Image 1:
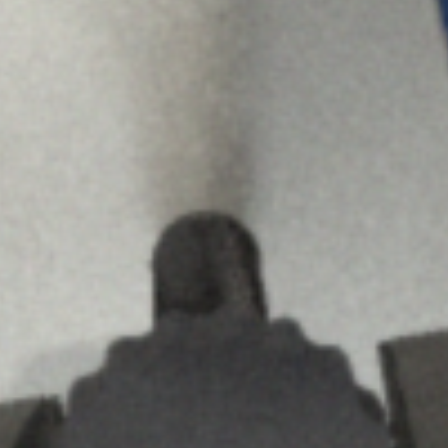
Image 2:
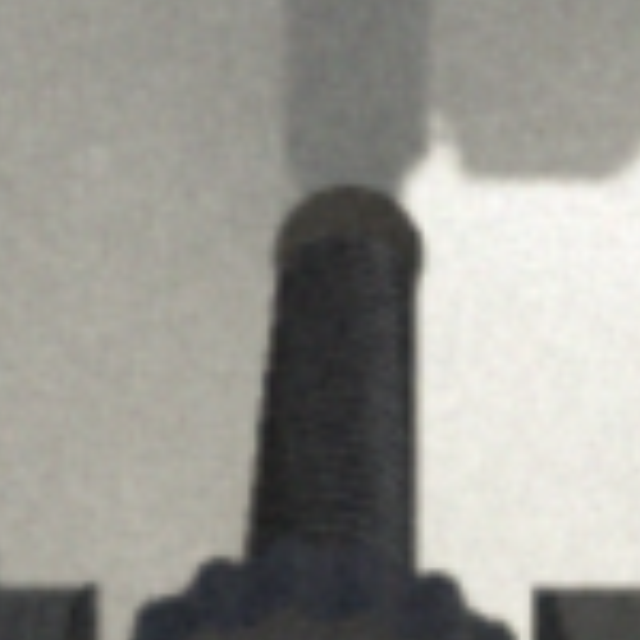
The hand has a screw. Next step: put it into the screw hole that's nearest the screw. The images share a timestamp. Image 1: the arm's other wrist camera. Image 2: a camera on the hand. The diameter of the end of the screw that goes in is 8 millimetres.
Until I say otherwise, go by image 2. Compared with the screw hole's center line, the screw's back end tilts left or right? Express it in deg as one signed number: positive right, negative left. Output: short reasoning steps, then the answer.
Leading end at (346, 296)
30 mm back along its center line: (330, 554)
If it were straight, that would be at (330, 554)
The difference has a component of 0.0 px left
At about 22.2 px/mm, that's 0.0 / 22.2 = 0.0 mm
Its back end leans asin(0.0 / 30) = 0° that way
=> 0
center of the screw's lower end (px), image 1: (206, 263)
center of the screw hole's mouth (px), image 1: (206, 264)
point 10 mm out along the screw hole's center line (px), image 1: (209, 299)
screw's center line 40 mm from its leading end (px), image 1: (218, 434)
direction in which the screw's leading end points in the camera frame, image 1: [-0.02, -0.15, 0.99]
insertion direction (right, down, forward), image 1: [-0.02, -0.15, 0.99]
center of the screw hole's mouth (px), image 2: (349, 257)
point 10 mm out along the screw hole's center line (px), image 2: (344, 331)
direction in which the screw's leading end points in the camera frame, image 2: [0.03, -0.29, 0.96]
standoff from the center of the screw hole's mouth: 3.2 mm
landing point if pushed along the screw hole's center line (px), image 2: (347, 273)
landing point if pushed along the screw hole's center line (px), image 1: (205, 253)
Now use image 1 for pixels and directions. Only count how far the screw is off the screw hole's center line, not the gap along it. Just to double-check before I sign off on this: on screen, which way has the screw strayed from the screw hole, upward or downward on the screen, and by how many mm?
Upward, 0.9 mm
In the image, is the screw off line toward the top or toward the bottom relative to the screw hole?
Toward the top
